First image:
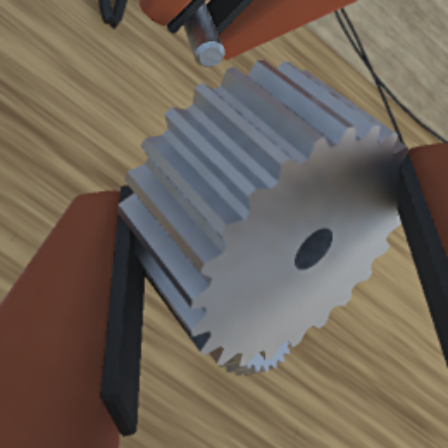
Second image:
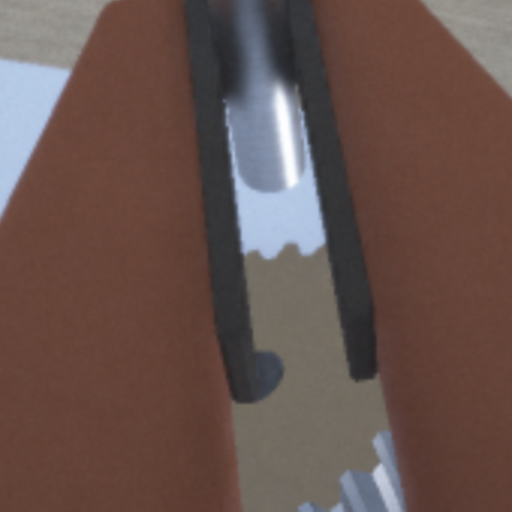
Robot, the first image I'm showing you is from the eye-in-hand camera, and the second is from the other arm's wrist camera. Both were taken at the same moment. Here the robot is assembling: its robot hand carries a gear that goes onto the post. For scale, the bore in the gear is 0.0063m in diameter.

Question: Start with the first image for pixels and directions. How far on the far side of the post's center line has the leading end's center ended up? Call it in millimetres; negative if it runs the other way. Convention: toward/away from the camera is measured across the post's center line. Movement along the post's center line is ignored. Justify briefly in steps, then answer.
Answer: The first image: leading end at (234, 171), post at (210, 57)
The second image: leading end at (254, 376), post at (272, 169)
Let g be the gap along the axis, d the offset away from the first image's camera, and s the offset to the right in the first image
s ≈ -2.8 mm
In the first image it looks 16.7 mm out along the axis: 0.61 g + 0.79 d + 0.01 s = 16.7
In the second image it looks 19.5 mm out along the axis: 0.6 g - 0.46 d + 0.66 s = 19.5
Solving: g = 32.5 mm, d = -4.0 mm
Final answer: -4.0
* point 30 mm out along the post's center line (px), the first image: (253, 169)
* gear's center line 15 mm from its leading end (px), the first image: (299, 234)
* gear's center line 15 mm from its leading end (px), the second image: (302, 477)
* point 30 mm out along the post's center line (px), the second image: (300, 353)
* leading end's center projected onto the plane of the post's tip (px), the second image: (215, 179)
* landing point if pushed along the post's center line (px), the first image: (190, 45)
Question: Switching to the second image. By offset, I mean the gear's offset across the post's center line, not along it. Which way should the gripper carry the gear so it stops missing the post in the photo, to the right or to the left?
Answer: It should carry it to the right.
